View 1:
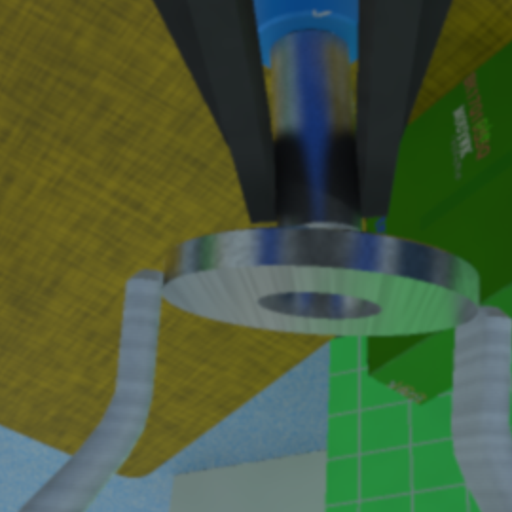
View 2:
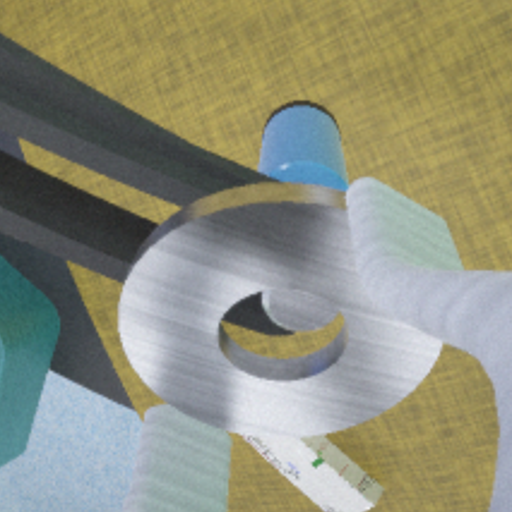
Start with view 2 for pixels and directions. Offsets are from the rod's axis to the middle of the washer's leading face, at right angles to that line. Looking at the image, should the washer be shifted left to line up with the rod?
No

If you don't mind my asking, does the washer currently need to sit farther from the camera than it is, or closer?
farther

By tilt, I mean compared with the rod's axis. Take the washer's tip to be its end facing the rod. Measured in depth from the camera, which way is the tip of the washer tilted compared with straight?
Toward the camera

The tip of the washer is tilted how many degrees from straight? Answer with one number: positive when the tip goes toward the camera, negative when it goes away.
+7°

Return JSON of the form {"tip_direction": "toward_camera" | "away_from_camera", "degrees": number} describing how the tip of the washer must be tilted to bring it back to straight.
{"tip_direction": "away_from_camera", "degrees": 7}
